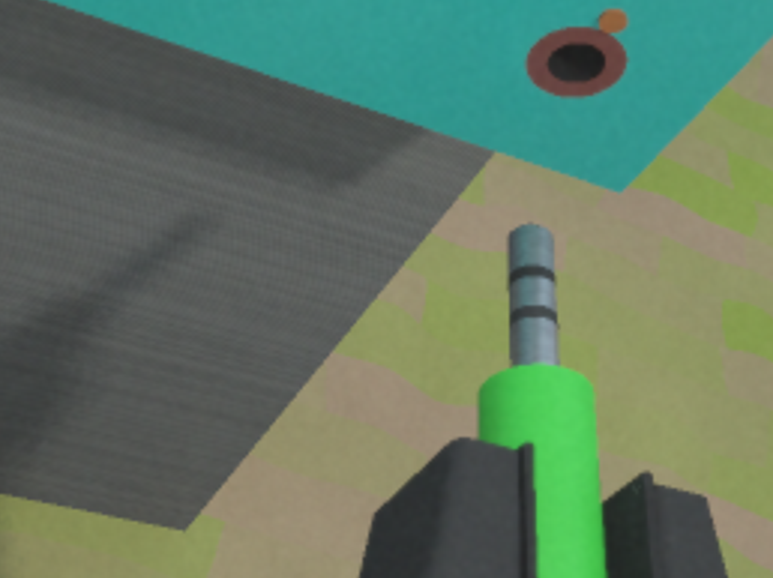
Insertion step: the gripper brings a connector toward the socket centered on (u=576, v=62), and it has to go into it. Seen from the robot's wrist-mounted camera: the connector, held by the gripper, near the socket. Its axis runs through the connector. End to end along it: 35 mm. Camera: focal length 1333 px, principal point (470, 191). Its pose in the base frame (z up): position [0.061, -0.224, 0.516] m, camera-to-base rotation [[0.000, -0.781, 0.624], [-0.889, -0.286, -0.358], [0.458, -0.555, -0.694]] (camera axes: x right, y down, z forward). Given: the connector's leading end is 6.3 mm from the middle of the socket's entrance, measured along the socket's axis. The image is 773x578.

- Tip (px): (530, 233)
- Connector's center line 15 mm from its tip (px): (536, 407)
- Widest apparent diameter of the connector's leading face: 32 px
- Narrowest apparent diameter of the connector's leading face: 19 px
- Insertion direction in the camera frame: [0.00, -0.78, 0.62]
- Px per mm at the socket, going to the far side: 9.7
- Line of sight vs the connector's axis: 53 degrees
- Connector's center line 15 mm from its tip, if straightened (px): (536, 407)
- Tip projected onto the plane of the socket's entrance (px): (528, 169)

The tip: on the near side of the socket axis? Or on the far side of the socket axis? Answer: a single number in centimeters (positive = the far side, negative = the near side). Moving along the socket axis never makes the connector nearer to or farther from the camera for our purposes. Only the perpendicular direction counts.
+1.18

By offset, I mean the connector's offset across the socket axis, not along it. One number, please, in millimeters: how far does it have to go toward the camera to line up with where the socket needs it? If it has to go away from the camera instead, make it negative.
+11.8 mm

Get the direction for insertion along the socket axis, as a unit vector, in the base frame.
[1.00, 0.00, 0.00]

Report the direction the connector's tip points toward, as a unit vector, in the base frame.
[1.00, 0.00, 0.00]

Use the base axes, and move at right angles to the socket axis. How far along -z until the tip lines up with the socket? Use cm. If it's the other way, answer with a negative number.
-1.21
